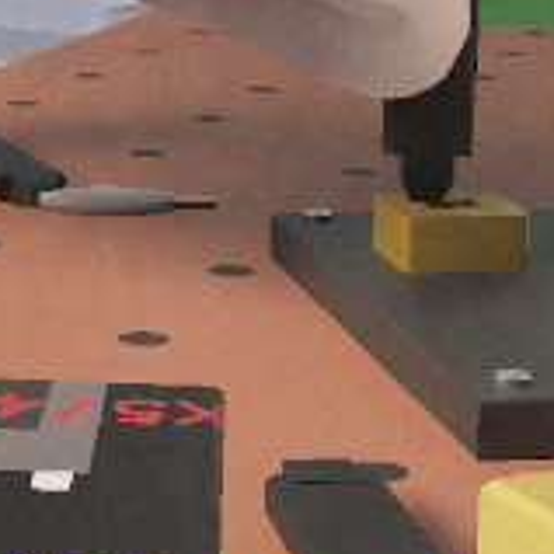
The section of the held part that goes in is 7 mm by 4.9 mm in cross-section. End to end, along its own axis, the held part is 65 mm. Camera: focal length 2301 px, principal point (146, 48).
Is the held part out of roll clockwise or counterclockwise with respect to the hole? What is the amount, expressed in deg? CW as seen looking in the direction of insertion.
Unclear from this view: somewhere between 35° clockwise and 3° clockwise. I'd look again from closer, or from another side.
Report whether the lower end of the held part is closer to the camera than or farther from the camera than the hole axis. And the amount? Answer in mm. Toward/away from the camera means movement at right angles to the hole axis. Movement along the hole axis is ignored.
Unclear from this view: somewhere between 6.0 mm closer and 4.0 mm farther. A closer look or another angle would help.
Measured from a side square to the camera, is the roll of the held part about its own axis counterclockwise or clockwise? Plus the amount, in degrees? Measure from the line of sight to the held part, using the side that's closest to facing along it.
Can't tell exactly from this view: somewhere between 12° clockwise and 20° counterclockwise. I'd look again from closer, or from another side.
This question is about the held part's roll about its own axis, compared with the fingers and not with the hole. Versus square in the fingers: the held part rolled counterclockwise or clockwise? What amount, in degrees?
Hard to tell from this view: somewhere between 4° counterclockwise and 36° counterclockwise. I'd look again from closer, or from another side.
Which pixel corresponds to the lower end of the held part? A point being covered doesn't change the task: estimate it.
(424, 200)
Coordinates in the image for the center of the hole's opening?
(451, 203)
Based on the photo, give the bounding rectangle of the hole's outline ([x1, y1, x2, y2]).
[419, 199, 483, 208]
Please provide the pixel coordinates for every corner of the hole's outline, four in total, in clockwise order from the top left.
(419, 200), (471, 199), (483, 207), (431, 208)
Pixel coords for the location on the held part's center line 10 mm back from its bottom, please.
(427, 127)
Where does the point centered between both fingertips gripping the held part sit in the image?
(459, 46)
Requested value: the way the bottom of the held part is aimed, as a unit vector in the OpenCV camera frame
[-0.03, 0.99, 0.14]
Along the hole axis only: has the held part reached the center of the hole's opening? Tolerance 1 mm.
yes
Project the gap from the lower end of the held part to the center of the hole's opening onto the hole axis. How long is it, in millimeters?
0.1 mm
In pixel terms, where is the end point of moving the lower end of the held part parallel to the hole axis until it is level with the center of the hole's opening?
(424, 201)
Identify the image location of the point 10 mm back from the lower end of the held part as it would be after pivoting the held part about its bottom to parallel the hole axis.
(427, 127)
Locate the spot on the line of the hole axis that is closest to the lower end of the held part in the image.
(451, 202)
